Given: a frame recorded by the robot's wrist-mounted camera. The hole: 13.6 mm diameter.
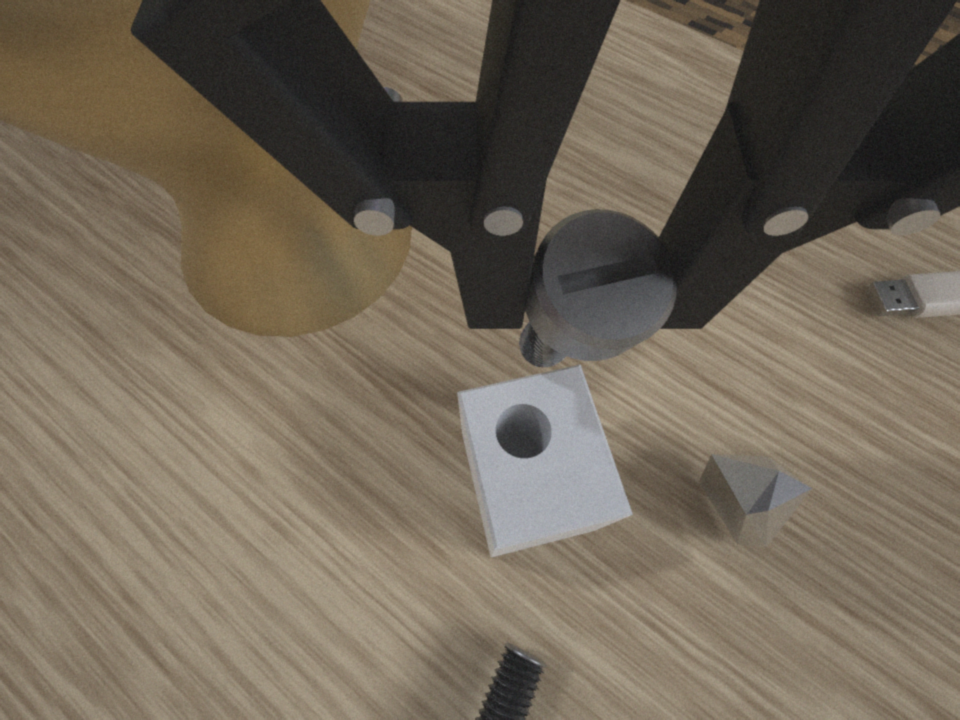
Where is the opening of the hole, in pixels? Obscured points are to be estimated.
[523, 430]

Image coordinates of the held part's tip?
[542, 344]

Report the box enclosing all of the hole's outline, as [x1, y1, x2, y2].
[495, 404, 551, 458]

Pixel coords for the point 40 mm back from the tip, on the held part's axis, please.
[593, 290]

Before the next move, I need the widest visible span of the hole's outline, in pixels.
57 px

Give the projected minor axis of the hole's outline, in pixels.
54 px

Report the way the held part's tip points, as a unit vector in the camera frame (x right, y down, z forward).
[-0.09, 0.20, 0.98]

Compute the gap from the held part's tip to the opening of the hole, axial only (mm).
7 mm

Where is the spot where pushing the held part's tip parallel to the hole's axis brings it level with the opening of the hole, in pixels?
[539, 356]

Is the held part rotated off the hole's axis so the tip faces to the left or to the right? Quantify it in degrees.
left, 8.6°

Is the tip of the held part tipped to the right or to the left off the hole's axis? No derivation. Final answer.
left

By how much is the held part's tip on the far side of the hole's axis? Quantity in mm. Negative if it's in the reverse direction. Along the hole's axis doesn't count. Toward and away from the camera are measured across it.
20

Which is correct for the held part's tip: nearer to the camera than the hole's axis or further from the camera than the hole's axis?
further

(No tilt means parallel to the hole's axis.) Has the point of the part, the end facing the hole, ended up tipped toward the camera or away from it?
Away from it

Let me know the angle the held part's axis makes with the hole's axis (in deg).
13.3°
